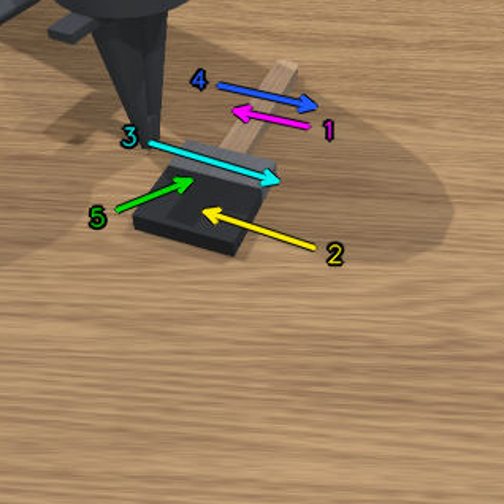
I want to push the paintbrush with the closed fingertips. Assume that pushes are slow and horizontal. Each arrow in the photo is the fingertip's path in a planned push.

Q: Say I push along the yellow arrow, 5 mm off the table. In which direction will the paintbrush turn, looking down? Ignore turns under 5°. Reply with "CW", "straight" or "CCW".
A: CW

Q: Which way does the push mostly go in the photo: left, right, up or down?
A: left

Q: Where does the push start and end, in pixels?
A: From (313, 247) to (205, 211)
